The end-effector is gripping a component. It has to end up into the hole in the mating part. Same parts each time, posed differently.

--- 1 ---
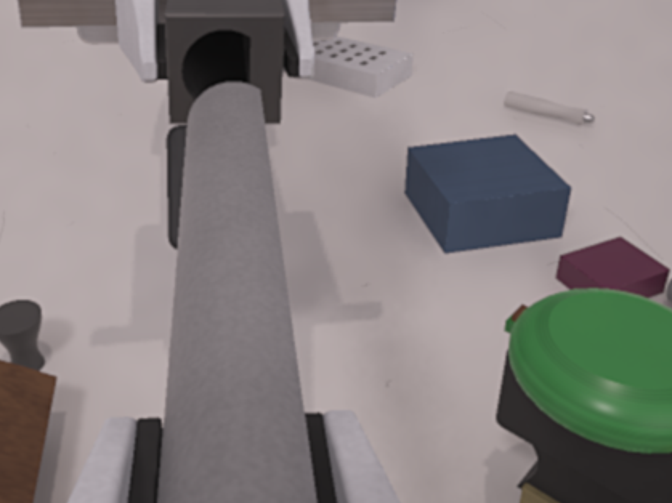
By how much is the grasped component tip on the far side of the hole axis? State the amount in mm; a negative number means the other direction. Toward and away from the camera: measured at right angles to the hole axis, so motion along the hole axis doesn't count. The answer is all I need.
4.7

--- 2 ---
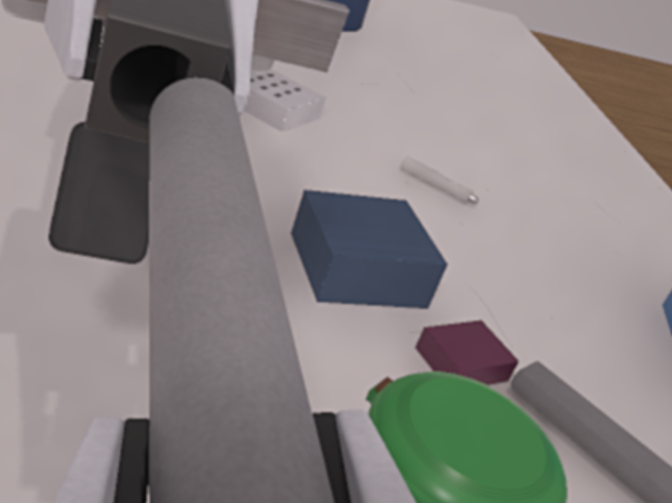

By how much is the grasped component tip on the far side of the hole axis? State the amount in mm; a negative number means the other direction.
2.9

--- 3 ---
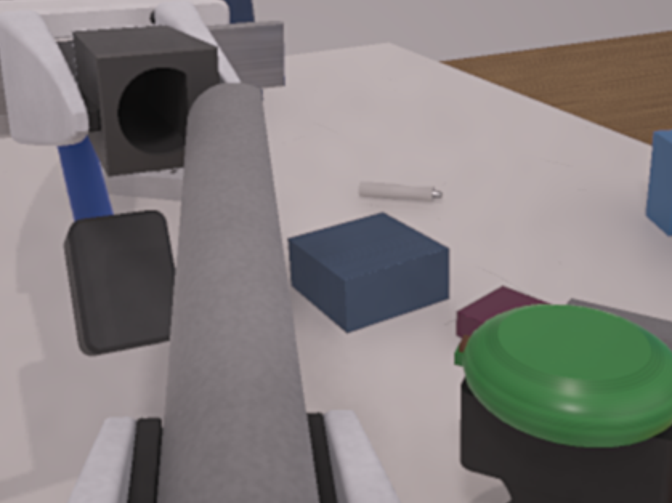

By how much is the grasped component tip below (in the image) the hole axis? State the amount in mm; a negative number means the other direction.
1.2
